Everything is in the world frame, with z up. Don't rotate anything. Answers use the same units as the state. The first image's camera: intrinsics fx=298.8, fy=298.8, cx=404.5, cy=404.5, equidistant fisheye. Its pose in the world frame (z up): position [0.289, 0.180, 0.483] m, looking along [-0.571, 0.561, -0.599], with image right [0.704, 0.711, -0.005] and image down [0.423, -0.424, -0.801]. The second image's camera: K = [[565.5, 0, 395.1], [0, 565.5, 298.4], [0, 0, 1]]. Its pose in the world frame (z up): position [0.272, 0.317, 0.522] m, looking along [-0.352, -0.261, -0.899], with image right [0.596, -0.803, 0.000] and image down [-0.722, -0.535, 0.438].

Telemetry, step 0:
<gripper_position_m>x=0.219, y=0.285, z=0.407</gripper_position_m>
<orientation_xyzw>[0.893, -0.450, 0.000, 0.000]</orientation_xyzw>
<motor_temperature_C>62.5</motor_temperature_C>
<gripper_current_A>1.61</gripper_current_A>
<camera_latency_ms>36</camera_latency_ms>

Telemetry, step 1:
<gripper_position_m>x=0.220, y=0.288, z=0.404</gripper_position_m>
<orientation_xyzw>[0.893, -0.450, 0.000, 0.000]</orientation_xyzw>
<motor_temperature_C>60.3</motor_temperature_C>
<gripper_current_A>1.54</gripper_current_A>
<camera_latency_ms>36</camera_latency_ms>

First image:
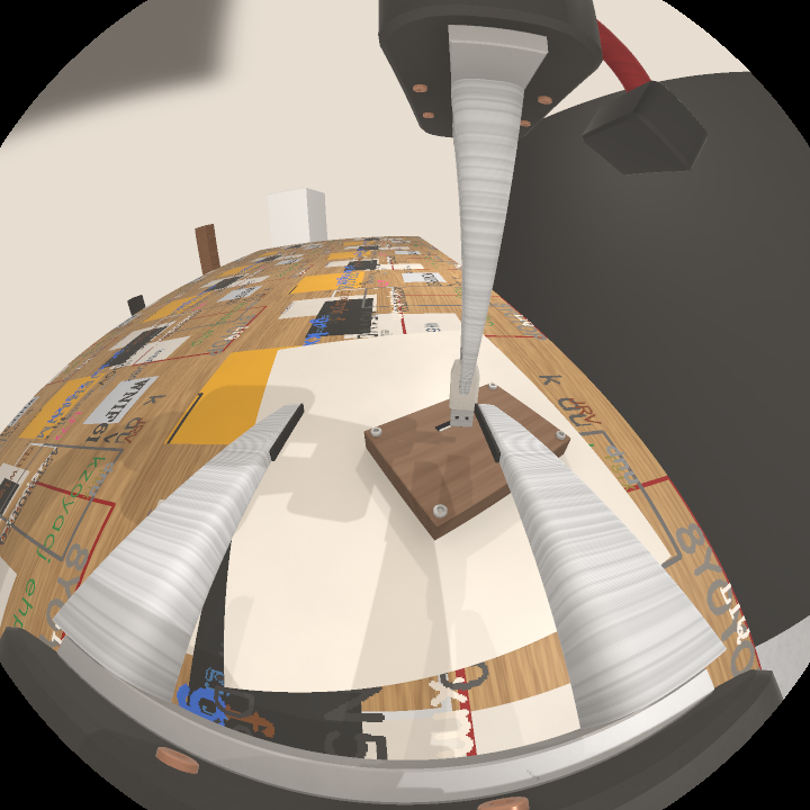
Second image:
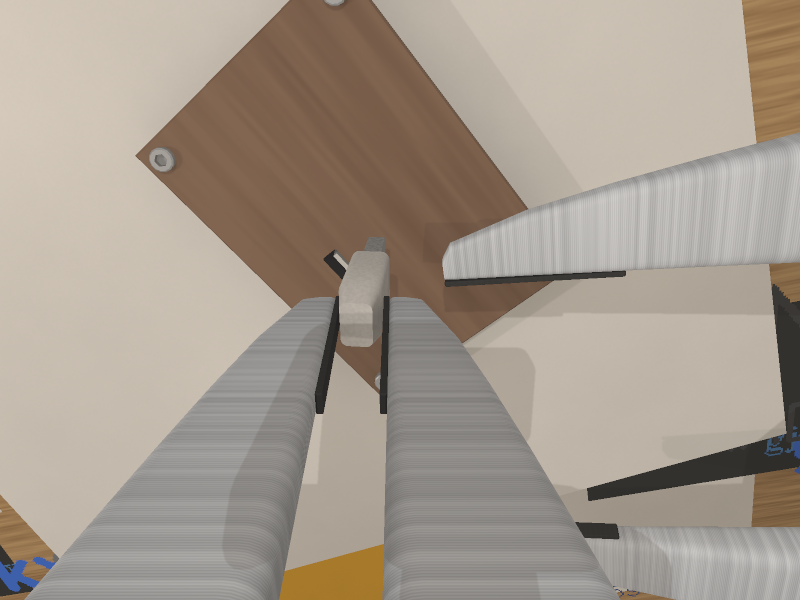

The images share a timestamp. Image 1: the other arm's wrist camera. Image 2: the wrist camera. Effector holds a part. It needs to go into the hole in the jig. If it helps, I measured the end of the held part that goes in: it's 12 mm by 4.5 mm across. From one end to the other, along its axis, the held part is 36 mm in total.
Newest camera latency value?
36 ms
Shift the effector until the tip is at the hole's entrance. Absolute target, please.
x=0.207, y=0.292, z=0.393
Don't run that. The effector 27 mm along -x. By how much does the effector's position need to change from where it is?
x=-0.027, y=0.000, z=0.000
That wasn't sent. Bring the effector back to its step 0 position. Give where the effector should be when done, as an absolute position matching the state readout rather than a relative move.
x=0.219, y=0.285, z=0.407
